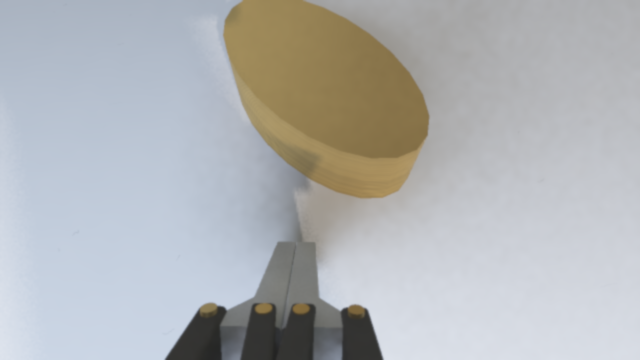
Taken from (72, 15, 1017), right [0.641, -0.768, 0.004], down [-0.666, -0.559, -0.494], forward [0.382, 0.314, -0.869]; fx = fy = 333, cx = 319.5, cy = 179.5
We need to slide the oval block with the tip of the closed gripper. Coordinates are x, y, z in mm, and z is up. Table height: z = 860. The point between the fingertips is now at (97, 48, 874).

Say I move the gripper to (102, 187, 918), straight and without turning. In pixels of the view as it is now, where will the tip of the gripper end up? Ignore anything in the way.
(71, 33)

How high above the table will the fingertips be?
58 mm

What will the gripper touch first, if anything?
Nothing

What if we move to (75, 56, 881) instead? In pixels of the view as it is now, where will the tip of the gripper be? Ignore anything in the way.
(243, 287)

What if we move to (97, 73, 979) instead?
(161, 17)

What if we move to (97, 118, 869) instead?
(195, 179)

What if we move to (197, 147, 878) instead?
(285, 41)

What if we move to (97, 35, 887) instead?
(319, 275)
